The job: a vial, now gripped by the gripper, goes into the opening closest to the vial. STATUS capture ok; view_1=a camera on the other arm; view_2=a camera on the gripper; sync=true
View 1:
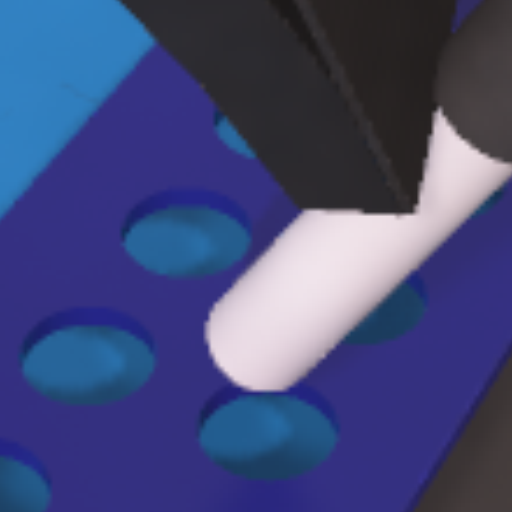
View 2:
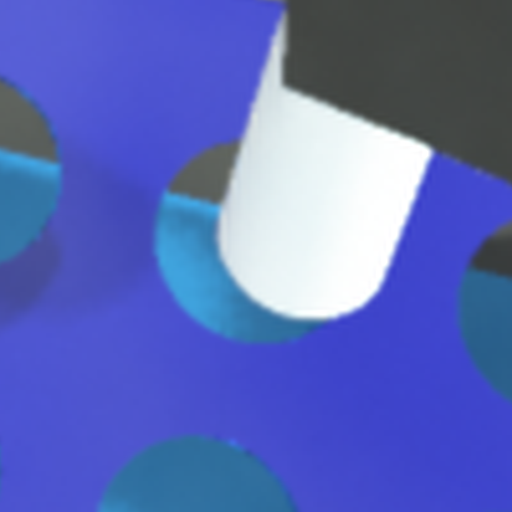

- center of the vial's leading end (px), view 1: (253, 346)
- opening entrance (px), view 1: (268, 427)
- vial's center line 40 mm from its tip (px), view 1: (488, 107)
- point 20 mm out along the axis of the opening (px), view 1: (270, 273)
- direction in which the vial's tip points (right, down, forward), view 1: [-0.42, 0.59, 0.69]
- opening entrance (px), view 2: (258, 239)
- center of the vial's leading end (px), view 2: (298, 252)
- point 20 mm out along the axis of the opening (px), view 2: (304, 223)
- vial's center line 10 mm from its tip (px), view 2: (328, 162)
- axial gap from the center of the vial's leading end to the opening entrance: 11 mm
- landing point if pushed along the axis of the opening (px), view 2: (272, 260)
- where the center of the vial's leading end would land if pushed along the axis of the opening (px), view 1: (252, 430)

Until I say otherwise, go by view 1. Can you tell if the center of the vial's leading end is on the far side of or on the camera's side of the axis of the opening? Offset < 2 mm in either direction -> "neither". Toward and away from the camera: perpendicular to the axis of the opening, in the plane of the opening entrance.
neither

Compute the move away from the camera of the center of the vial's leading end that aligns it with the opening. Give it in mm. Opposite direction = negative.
0

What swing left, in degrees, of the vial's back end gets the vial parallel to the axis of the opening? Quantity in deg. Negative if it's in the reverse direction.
27

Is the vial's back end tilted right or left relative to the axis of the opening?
right

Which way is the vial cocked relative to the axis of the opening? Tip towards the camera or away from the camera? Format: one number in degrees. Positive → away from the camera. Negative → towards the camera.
12

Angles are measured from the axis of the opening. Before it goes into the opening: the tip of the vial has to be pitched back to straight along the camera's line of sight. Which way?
Toward the lens

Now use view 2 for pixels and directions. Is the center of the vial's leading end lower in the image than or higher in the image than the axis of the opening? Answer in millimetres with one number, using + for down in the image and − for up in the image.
1

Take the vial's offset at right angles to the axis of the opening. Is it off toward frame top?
No
